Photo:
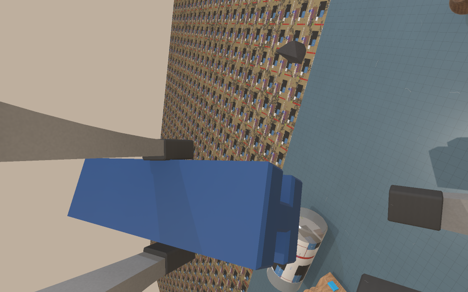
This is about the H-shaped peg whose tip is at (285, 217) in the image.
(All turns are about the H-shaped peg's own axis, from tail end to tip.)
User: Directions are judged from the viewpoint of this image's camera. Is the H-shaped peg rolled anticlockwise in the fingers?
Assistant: no
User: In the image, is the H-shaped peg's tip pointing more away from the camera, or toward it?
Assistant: toward
